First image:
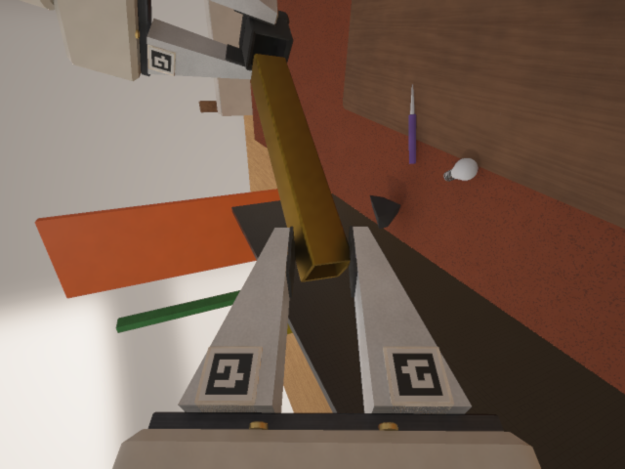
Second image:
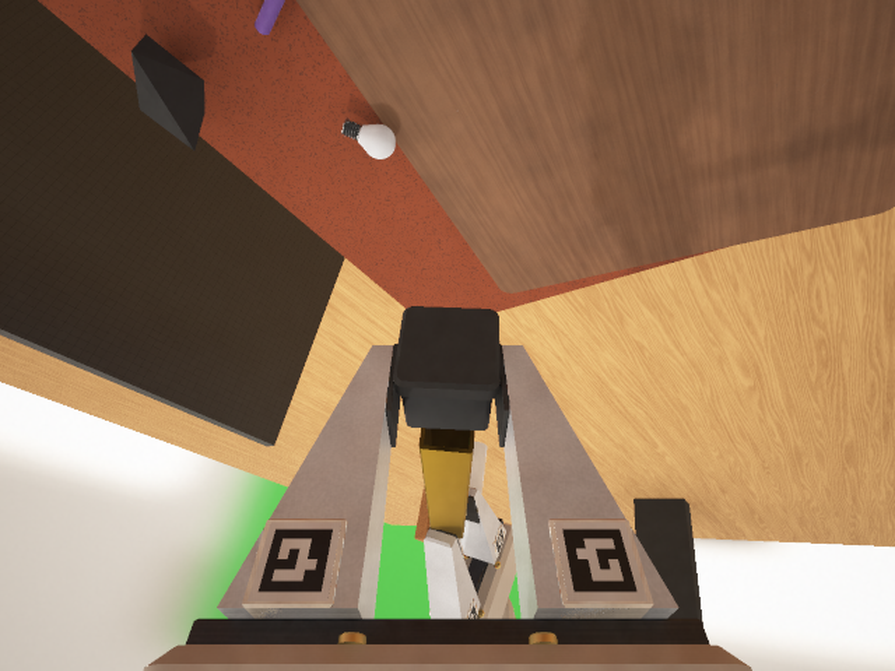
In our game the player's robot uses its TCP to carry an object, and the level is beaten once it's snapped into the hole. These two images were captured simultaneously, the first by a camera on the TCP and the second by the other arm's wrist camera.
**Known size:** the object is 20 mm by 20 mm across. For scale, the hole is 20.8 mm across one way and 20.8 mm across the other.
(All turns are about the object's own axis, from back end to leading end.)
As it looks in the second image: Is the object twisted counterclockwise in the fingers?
yes
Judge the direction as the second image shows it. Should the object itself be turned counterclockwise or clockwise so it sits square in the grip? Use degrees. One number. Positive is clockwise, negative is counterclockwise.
19.1
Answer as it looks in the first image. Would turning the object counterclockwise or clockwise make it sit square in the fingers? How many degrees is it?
counterclockwise, 19.1 degrees
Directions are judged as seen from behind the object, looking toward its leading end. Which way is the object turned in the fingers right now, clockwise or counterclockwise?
clockwise
